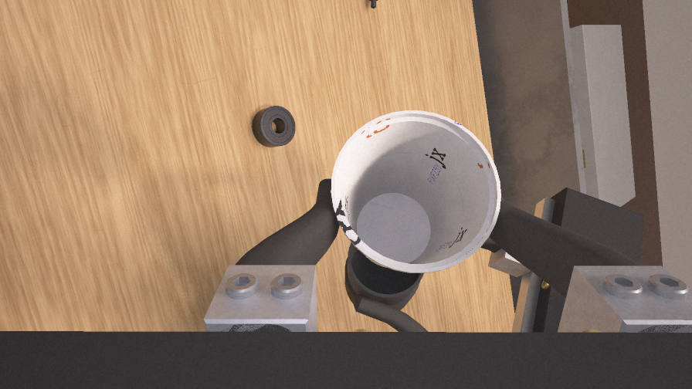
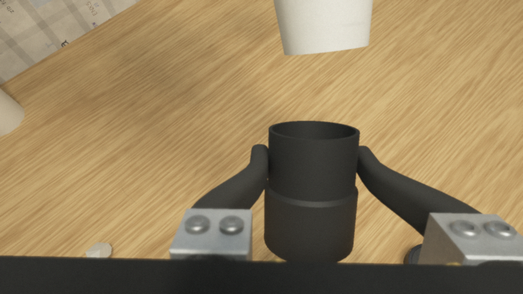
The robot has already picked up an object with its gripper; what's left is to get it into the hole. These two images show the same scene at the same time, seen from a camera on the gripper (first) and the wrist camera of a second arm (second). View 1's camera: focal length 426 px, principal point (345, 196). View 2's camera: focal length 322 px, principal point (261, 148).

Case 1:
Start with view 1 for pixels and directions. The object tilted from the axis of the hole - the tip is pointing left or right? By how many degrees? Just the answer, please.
Left, 3°
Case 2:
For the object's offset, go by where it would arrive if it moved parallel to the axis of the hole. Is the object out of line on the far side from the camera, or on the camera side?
On the far side from the camera, 3.3 mm.
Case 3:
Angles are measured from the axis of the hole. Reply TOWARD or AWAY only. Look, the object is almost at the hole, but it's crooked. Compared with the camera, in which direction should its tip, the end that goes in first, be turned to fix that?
TOWARD
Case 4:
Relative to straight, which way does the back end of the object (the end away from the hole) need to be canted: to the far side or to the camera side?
Far side
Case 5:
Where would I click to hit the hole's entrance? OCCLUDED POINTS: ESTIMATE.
(386, 257)
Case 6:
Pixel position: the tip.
(393, 228)
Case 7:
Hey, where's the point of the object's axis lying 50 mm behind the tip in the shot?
(411, 194)
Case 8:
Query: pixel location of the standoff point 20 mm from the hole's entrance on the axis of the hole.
(391, 245)
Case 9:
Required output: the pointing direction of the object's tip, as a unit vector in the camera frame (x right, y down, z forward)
[0.00, 0.28, 0.96]
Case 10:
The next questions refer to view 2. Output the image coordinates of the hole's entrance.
(313, 129)
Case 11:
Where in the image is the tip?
(325, 49)
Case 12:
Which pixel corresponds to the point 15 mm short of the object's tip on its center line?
(323, 8)
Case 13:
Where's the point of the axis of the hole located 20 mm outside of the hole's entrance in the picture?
(315, 79)
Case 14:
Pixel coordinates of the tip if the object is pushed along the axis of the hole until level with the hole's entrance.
(320, 128)
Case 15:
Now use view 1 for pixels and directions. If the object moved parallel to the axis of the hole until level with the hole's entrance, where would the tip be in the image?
(386, 250)
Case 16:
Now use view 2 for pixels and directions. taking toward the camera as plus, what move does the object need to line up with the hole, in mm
+1.7 mm
